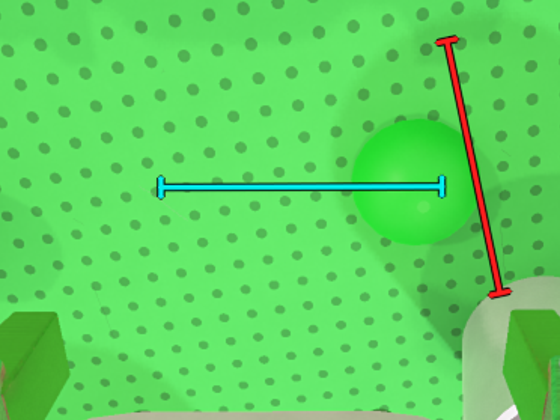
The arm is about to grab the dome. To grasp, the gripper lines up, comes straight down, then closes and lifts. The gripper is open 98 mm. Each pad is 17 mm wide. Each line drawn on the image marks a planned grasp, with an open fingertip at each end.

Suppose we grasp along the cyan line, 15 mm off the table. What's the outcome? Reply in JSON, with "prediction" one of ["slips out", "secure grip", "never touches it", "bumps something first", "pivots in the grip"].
{"prediction": "bumps something first"}
